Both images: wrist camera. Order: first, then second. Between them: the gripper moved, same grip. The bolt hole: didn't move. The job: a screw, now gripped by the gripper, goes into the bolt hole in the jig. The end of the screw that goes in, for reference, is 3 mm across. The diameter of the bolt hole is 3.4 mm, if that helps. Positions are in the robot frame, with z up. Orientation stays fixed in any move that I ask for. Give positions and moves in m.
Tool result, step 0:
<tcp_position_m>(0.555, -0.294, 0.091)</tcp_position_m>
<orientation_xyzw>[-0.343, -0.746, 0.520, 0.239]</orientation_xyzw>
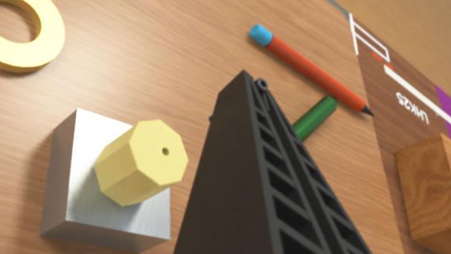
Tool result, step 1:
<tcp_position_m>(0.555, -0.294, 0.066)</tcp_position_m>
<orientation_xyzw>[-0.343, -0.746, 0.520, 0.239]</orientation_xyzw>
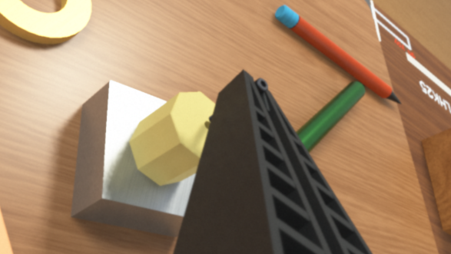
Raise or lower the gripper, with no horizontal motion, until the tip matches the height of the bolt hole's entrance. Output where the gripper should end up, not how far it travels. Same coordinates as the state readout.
(0.555, -0.294, 0.063)
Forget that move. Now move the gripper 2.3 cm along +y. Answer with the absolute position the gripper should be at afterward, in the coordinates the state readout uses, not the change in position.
(0.555, -0.271, 0.066)
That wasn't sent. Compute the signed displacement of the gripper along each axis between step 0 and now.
(0.000, 0.000, -0.025)
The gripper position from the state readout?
(0.555, -0.294, 0.066)
